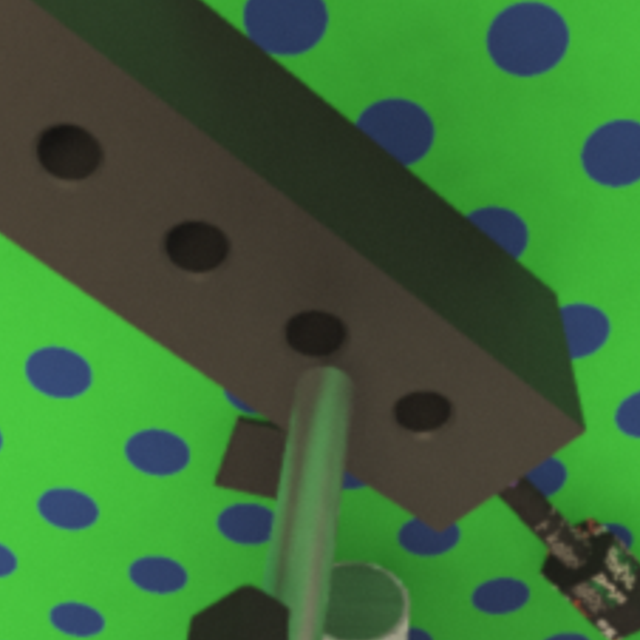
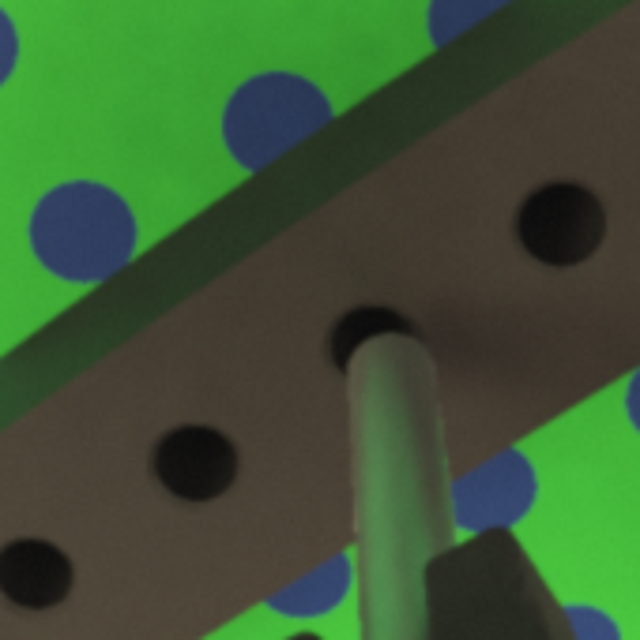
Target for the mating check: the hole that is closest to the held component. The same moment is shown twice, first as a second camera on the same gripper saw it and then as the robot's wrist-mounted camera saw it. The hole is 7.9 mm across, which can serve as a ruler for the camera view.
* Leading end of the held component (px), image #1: [325, 387]
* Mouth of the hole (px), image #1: [315, 337]
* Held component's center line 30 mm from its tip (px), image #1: [297, 574]
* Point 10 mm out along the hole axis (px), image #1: [313, 388]
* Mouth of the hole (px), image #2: [374, 349]
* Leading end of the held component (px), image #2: [391, 372]
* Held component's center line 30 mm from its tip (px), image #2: [408, 567]
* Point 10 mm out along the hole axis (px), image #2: [375, 391]
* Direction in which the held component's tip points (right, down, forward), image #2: [-0.01, -0.61, 0.79]
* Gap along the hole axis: 8.7 mm
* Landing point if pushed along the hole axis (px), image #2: [388, 336]
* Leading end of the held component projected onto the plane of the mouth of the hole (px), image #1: [326, 343]

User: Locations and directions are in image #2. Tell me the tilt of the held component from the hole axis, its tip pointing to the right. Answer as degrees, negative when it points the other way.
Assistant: -1

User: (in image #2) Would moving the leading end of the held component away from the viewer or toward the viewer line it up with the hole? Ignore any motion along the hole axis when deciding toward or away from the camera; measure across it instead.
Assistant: Away

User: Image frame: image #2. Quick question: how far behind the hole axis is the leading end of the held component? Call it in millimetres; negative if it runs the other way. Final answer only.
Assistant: -1.2

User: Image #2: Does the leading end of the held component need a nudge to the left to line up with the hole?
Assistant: Yes

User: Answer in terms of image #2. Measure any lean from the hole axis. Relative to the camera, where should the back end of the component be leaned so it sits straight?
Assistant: Toward the camera

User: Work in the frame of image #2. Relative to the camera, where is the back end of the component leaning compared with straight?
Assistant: Away from the camera
